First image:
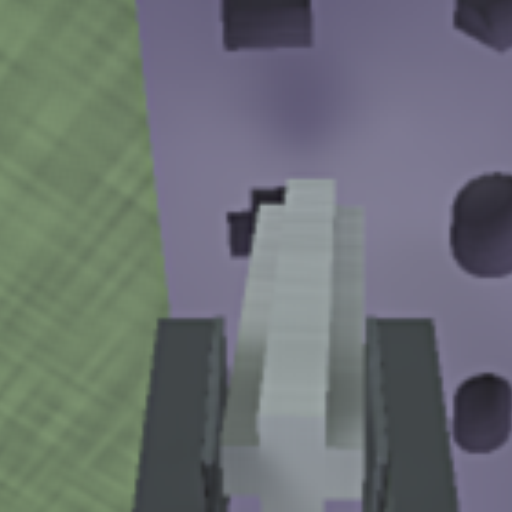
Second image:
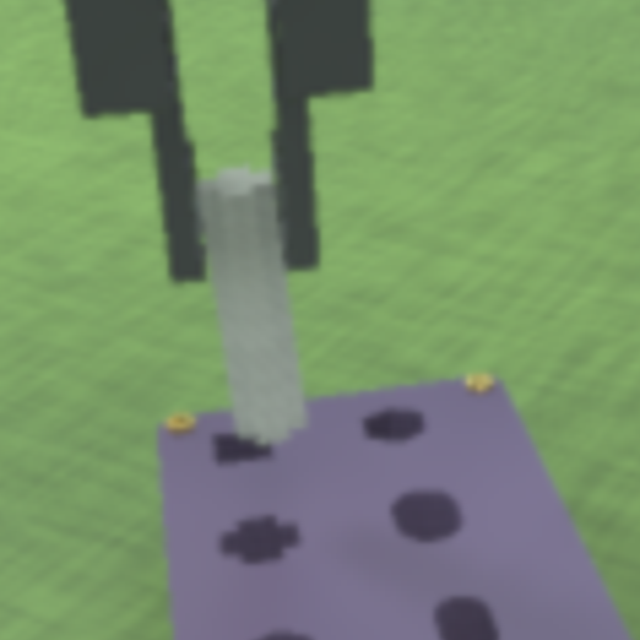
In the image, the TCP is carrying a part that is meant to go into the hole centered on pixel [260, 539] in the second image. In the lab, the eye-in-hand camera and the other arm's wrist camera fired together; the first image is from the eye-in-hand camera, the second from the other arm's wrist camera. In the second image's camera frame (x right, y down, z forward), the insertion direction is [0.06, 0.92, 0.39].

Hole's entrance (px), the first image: [279, 233]
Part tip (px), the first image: [311, 225]
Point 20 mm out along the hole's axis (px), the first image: [277, 298]
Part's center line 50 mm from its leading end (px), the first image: [293, 456]
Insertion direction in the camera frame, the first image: [0.00, -0.59, 0.81]
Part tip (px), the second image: [271, 424]
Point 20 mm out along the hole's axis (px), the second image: [250, 452]
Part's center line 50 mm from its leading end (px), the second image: [236, 194]
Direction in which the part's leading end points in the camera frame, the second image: [0.10, 0.91, 0.40]
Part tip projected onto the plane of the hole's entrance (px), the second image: [279, 506]
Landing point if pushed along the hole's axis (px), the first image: [309, 168]
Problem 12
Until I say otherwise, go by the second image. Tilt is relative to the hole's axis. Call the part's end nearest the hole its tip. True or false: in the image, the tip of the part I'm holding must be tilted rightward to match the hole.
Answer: False
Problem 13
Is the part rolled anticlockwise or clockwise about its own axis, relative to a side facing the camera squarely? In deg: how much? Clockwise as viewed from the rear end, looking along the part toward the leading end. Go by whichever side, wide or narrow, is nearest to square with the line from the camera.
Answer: Can't tell exactly from this view: somewhere between 20° clockwise and 12° anticlockwise. I'd look again from closer, or from another side.
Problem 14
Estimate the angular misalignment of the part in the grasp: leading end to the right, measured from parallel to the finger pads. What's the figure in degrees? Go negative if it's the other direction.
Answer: +3
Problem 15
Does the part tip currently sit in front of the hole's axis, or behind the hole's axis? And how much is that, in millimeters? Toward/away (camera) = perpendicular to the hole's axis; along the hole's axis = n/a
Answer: Behind, 11.1 mm
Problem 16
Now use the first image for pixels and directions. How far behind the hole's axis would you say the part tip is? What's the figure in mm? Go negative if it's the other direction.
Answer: -11.1
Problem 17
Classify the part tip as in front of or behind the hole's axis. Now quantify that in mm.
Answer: In front, 11.1 mm
